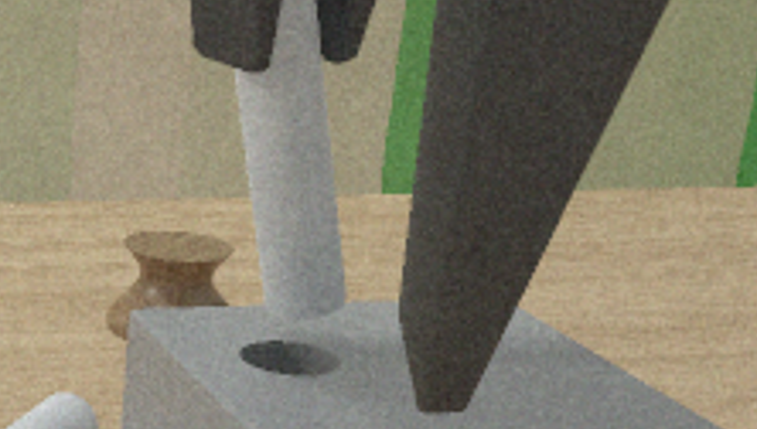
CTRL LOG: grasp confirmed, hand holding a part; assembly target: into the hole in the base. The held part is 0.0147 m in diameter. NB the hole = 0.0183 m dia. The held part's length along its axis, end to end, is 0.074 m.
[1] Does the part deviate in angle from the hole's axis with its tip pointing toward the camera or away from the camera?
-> Away
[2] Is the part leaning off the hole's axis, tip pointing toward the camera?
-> No
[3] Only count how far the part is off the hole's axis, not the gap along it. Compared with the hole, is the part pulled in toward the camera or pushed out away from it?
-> Pushed out
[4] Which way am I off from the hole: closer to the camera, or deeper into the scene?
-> Deeper into the scene.
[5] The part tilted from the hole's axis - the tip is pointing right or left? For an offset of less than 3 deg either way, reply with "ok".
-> Right
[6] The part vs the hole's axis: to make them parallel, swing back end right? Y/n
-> Yes
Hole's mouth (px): [290, 358]
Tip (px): [305, 299]
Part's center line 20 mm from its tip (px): [294, 201]
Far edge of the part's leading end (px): [305, 279]
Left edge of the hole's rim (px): [239, 352]
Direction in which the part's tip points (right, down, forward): [0.15, 0.87, 0.48]
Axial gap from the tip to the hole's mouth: 8.7 mm
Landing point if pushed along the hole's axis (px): [300, 344]
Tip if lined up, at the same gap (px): [295, 311]
